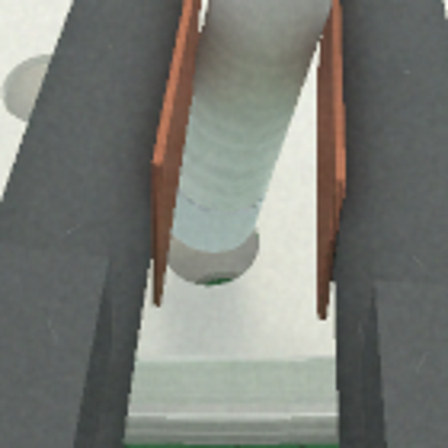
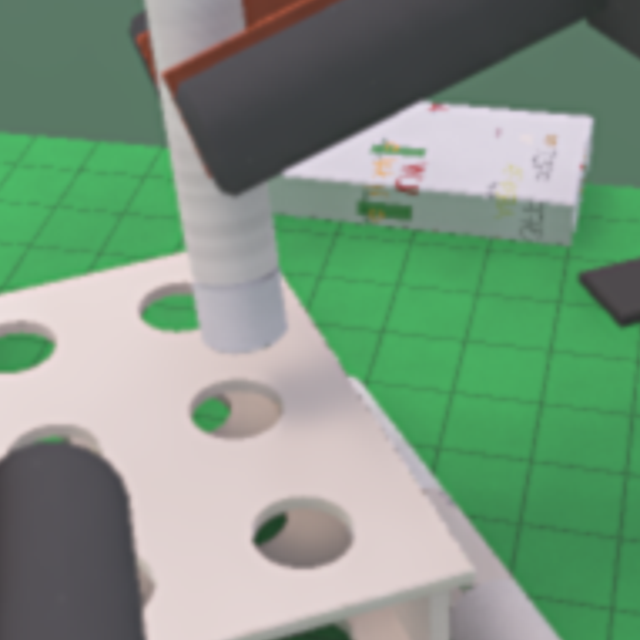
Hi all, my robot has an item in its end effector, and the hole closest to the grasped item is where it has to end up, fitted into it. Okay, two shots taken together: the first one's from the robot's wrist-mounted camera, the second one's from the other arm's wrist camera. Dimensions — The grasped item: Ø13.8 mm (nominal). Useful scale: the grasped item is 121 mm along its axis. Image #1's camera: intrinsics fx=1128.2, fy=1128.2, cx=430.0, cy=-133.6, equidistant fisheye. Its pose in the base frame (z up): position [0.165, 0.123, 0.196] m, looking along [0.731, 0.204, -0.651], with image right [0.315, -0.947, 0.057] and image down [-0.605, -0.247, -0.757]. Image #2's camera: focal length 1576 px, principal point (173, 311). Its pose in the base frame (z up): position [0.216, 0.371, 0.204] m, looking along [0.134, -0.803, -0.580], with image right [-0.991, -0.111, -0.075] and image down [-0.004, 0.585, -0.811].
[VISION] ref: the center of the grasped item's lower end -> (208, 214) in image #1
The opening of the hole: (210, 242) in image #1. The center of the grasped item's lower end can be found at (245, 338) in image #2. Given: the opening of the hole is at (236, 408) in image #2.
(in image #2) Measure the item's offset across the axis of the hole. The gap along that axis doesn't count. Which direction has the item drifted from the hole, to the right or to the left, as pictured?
It has drifted to the right.
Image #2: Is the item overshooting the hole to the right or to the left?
right
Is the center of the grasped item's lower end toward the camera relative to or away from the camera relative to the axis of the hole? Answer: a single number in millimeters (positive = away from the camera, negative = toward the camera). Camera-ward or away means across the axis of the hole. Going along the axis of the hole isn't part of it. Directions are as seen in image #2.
1.7
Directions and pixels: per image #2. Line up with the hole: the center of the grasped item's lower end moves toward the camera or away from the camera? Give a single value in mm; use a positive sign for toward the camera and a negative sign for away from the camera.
1.7
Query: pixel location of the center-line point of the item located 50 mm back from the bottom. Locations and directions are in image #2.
(197, 26)
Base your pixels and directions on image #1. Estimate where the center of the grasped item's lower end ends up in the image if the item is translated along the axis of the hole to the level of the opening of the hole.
(216, 257)
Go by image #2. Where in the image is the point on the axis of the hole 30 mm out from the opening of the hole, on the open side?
(225, 253)
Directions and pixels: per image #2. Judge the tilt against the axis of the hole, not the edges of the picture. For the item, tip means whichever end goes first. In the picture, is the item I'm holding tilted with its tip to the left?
No
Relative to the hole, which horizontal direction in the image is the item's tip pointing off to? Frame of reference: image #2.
Right
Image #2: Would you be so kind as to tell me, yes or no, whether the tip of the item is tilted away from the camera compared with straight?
No
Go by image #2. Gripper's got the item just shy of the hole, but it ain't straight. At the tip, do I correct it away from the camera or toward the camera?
Away
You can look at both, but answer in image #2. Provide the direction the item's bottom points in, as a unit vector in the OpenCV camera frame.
[0.16, 0.91, 0.38]
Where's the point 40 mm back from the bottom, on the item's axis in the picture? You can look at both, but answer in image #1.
(258, 37)
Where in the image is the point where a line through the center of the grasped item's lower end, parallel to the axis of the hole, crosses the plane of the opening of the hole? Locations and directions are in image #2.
(249, 400)
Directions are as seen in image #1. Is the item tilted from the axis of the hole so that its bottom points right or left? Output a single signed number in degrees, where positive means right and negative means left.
-14
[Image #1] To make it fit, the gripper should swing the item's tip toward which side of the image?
Right
